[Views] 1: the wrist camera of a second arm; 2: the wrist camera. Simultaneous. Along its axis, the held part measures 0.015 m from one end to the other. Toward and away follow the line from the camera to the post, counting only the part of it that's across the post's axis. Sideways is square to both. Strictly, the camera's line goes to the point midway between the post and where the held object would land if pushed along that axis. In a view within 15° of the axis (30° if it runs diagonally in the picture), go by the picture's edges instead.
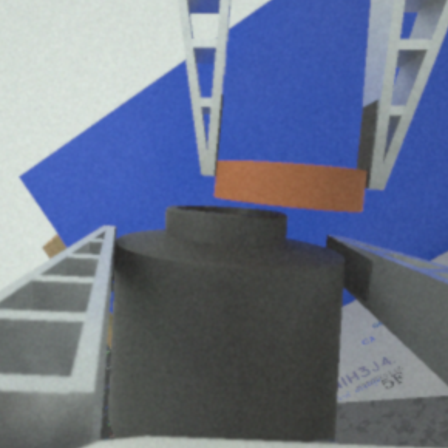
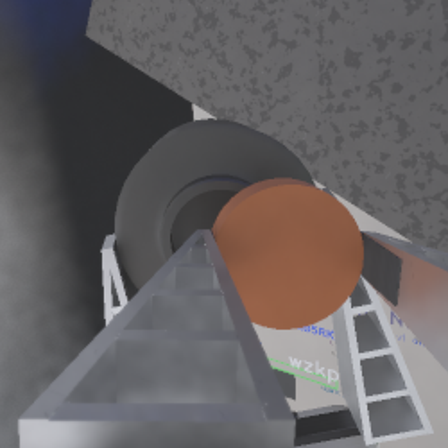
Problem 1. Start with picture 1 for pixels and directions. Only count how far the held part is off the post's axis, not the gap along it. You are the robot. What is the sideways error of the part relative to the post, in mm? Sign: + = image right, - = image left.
+22.4 mm
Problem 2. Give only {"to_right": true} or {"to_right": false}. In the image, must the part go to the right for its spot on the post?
{"to_right": false}
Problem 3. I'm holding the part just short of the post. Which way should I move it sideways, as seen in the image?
Left.
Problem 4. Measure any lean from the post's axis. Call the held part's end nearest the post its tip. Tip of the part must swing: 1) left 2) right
2
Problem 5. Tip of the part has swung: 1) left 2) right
1
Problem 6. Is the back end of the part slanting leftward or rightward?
It slants rightward.
